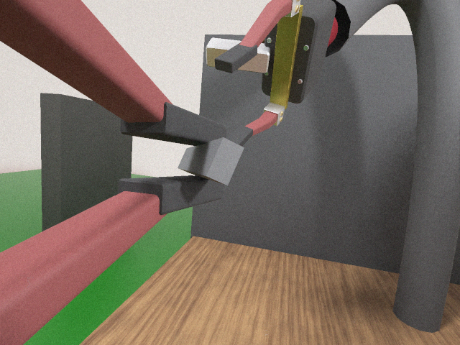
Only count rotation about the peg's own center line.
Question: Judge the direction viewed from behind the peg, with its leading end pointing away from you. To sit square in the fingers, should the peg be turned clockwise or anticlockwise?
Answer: Anticlockwise

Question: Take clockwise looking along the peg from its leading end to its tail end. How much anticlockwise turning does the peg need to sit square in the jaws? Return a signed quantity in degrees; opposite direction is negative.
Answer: -21.4

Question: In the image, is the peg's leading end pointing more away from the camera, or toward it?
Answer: Away
